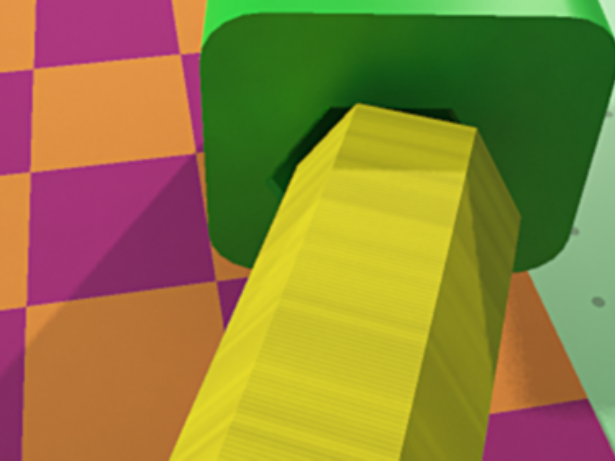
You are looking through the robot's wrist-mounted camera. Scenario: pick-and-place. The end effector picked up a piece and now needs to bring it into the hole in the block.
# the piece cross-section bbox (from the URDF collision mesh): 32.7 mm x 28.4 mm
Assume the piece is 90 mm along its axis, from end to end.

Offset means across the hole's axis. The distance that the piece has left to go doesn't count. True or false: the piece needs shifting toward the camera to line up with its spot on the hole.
False
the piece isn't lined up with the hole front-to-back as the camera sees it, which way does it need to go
back, away from the camera
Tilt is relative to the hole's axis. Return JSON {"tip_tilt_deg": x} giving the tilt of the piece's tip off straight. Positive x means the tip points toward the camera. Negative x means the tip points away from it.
{"tip_tilt_deg": -4}
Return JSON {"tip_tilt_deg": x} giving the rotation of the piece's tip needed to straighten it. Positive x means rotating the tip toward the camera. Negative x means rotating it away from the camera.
{"tip_tilt_deg": 4}
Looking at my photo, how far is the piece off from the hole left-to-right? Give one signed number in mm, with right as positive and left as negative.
+3.6 mm
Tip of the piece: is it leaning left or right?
Right.
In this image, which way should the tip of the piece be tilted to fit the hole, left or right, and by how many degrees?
Left, 16 degrees
